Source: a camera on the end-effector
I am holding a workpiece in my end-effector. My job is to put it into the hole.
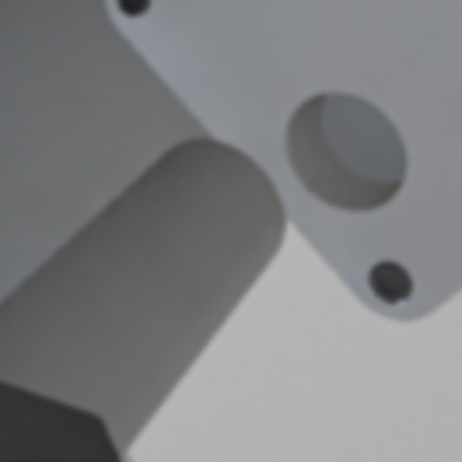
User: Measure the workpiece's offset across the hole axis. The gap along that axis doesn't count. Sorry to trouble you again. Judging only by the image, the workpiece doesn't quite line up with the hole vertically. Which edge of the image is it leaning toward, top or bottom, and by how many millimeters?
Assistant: Top, 2 mm
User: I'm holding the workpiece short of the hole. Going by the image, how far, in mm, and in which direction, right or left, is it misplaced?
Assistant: 2 mm, left
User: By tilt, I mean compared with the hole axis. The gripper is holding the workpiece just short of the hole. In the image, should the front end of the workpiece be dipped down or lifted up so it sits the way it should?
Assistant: down
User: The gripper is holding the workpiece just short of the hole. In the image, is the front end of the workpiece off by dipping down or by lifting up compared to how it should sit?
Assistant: up
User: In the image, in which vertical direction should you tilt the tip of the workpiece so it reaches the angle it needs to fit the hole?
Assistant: Down
